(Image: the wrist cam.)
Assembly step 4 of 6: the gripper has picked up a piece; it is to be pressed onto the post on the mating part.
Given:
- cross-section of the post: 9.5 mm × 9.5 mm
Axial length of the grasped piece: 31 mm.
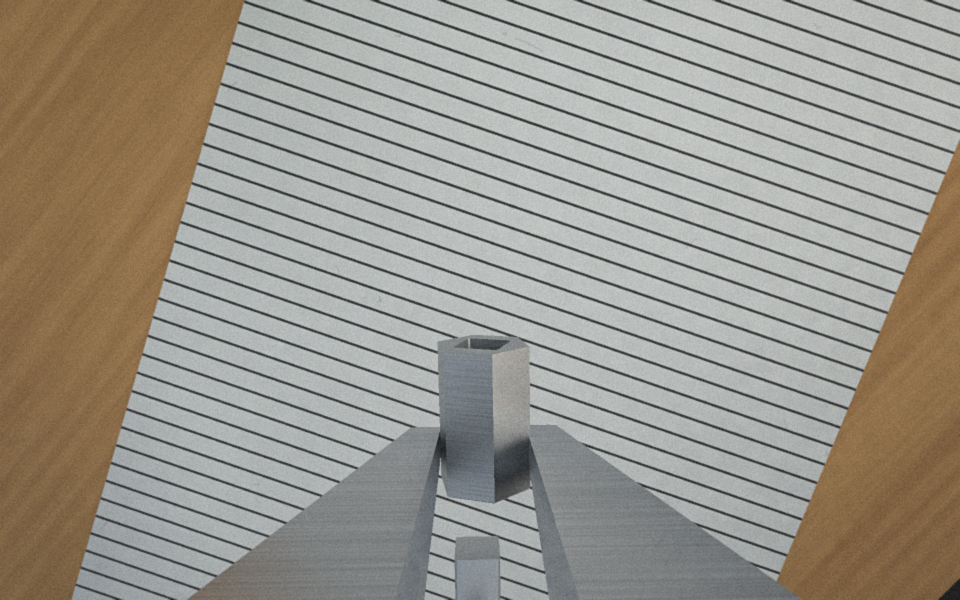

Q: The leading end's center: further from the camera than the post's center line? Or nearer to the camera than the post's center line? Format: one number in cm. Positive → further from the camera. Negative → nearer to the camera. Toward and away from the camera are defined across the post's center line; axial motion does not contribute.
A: 0.47
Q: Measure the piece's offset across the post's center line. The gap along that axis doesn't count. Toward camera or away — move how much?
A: 4.7 mm toward the camera.
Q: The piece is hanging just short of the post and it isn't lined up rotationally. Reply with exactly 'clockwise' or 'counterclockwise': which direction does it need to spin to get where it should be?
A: counterclockwise
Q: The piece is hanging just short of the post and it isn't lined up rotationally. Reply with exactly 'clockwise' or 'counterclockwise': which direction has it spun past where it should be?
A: clockwise
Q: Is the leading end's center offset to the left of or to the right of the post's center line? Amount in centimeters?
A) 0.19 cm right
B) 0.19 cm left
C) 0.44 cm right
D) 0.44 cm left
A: A
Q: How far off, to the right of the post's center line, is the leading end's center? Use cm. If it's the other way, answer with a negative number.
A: 0.19
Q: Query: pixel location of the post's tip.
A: [477, 547]
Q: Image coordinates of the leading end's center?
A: [484, 483]
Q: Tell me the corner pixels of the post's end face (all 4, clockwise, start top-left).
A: [455, 536], [498, 536], [500, 559], [454, 560]
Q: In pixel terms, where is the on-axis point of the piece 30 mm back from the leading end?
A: [482, 349]
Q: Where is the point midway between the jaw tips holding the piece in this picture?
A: [483, 434]
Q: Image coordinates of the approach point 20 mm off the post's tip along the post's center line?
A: [475, 458]
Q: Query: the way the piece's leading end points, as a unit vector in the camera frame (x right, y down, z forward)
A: [0.02, 0.99, 0.14]
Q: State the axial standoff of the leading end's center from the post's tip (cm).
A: 1.25 cm
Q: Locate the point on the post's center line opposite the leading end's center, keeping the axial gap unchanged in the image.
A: [476, 492]
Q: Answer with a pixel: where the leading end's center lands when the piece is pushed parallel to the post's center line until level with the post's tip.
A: [485, 536]
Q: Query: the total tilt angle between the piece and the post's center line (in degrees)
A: 0°
